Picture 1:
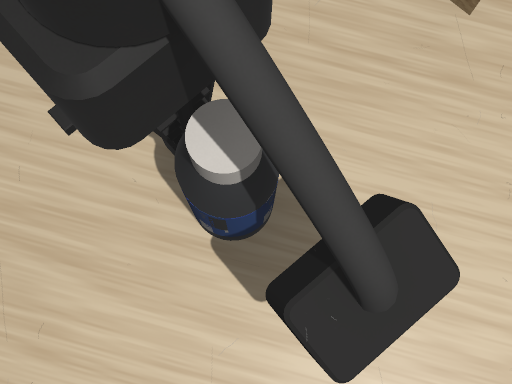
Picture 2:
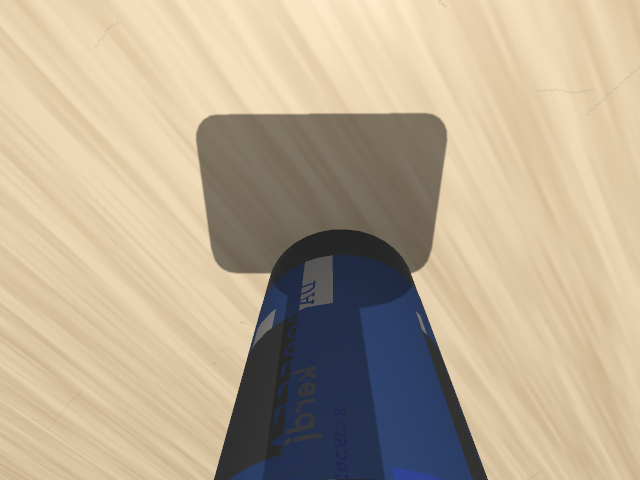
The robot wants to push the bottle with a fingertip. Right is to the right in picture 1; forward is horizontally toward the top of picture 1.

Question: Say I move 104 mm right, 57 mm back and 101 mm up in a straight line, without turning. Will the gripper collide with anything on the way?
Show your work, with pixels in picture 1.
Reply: Path of the gripper's tip: [187, 144] to [445, 213]
Height above the table: 6 mm to 107 mm
After 10 mm, a finger hits the bottle at [196, 121].
Answer: Yes.
